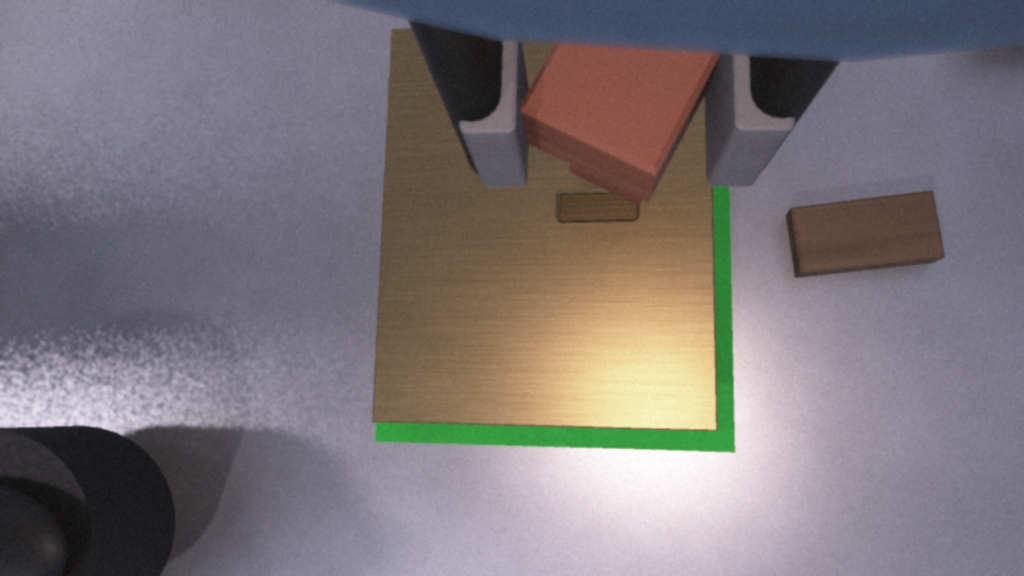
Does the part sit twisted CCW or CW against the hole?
It sits twisted 27° CW.

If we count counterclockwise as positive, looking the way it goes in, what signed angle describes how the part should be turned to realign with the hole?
27°

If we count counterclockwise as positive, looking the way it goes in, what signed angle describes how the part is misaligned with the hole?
-27°

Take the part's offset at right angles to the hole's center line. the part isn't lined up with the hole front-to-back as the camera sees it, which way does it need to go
forward, toward the camera

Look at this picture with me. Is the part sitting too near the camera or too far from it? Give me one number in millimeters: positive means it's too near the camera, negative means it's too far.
-3 mm

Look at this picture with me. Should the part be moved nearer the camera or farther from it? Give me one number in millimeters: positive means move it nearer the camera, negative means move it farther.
+3 mm

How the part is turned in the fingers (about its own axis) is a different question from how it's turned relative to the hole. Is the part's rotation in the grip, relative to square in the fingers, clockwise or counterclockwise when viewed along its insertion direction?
Clockwise

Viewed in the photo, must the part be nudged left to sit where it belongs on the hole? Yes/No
Yes

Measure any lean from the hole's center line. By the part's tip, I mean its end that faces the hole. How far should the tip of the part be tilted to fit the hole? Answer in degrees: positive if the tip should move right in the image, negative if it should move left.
+5°

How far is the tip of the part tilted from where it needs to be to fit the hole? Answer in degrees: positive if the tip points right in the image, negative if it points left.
-5°

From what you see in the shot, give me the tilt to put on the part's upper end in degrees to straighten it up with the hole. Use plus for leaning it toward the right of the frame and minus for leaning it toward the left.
-5°
